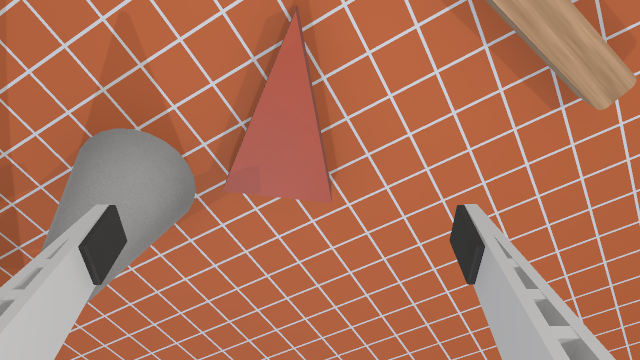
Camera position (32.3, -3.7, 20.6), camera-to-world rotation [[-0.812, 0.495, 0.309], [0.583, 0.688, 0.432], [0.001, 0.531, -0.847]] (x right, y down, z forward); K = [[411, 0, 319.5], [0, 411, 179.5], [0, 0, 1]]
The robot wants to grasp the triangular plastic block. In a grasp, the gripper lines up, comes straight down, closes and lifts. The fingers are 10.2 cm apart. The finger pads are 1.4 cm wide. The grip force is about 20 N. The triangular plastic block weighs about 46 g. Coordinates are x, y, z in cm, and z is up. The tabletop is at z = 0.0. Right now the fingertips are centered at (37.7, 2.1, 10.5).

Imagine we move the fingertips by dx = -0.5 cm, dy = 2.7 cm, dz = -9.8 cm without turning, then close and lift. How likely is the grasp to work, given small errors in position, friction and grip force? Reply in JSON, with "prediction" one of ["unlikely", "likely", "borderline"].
{"prediction": "borderline"}
